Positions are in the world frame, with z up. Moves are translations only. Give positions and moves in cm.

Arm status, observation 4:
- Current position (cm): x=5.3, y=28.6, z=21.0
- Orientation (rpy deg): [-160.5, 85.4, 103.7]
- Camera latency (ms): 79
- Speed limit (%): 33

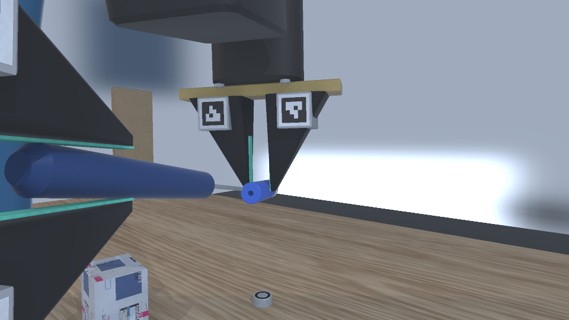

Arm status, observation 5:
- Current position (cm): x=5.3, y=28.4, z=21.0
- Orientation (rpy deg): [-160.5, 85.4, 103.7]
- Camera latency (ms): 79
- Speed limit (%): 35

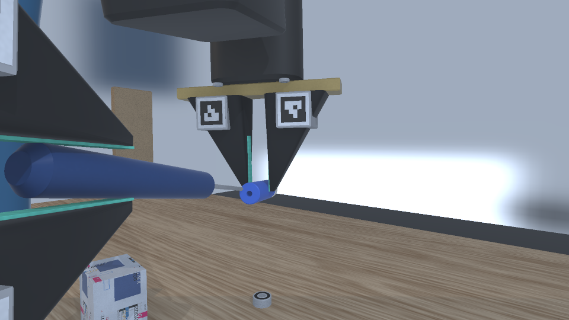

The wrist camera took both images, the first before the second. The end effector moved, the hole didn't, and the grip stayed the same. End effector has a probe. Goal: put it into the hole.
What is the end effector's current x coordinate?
5.3 cm

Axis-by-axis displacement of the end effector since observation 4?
x=0.0, y=-0.2, z=0.0

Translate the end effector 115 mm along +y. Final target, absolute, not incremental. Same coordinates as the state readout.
x=5.3, y=39.9, z=21.0
